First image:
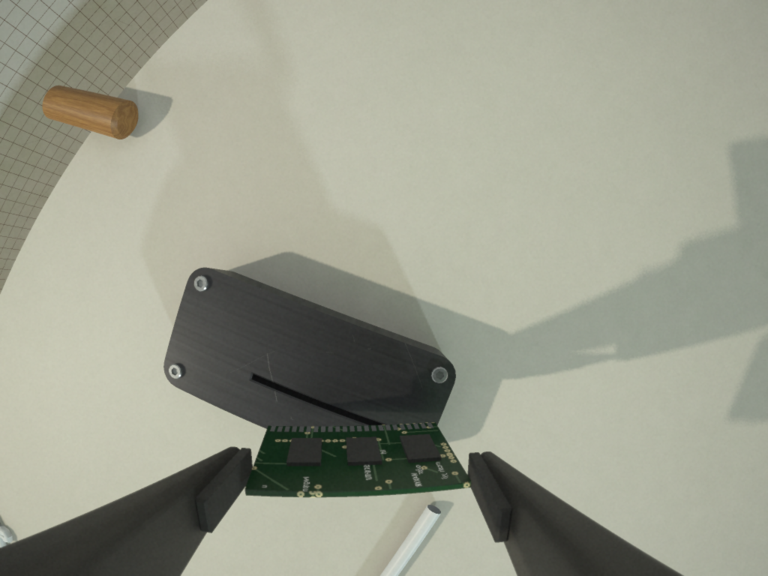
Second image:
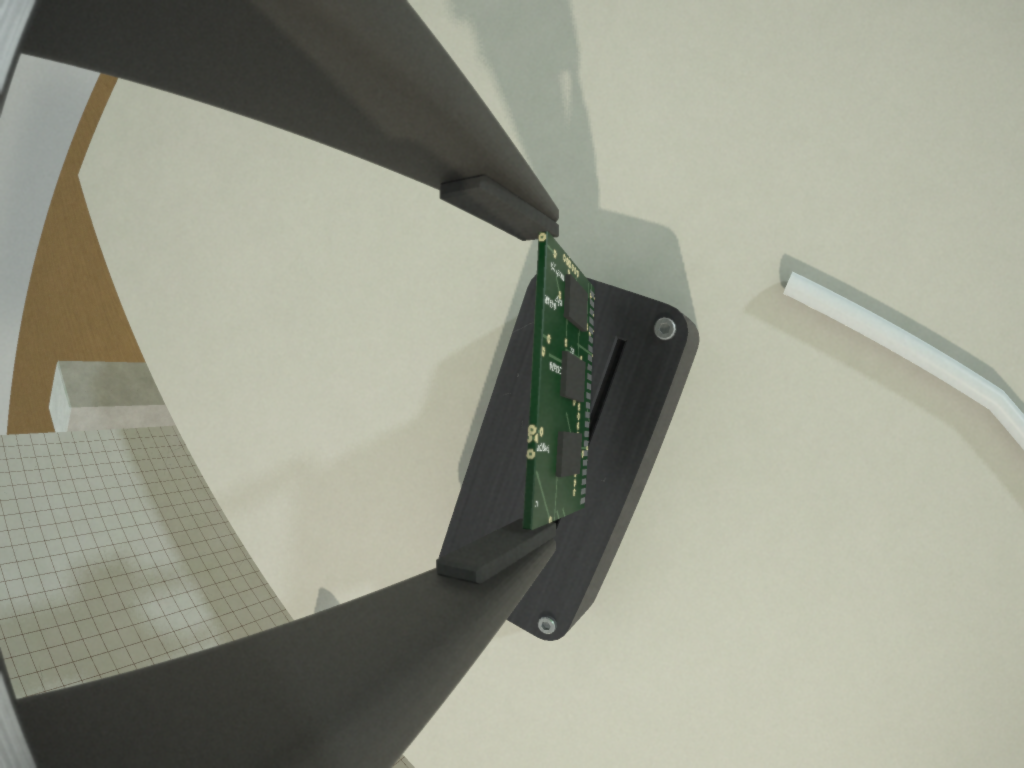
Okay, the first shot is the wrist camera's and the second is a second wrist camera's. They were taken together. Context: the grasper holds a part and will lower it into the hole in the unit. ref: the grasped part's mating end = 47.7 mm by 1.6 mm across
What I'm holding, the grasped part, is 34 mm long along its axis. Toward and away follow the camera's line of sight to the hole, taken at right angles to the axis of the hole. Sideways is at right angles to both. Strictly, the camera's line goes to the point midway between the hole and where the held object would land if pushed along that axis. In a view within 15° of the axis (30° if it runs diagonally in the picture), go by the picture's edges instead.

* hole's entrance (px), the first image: [323, 405]
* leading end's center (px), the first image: [352, 428]
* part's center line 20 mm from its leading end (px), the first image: [356, 462]
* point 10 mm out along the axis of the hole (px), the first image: [317, 415]
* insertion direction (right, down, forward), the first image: [0.00, 0.01, 1.00]
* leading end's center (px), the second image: [587, 396]
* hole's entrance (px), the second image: [586, 436]
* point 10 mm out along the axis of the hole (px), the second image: [571, 440]
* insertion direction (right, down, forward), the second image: [0.45, 0.00, 0.89]
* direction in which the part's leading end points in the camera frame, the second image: [0.37, 0.11, 0.92]
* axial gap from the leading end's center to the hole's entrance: 10.1 mm
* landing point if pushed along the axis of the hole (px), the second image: [601, 395]
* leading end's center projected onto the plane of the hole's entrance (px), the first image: [354, 417]

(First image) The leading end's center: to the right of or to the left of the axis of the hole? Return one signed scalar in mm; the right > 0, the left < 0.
10.4

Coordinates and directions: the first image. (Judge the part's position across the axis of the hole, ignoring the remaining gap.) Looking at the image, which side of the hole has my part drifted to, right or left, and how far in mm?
Right, 10.4 mm

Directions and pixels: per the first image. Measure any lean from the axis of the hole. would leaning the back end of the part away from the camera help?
no

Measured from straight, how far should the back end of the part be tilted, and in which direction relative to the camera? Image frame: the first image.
2°, toward the camera

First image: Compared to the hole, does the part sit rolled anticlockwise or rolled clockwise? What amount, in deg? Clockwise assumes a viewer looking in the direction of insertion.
20 degrees anticlockwise

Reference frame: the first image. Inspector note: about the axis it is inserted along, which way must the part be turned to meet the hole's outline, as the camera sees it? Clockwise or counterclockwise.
clockwise

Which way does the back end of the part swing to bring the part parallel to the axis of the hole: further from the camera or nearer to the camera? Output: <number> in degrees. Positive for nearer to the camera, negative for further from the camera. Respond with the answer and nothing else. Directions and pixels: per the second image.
-7

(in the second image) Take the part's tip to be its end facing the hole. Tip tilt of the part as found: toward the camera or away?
As found, the tip is tilted 7° away from the camera.
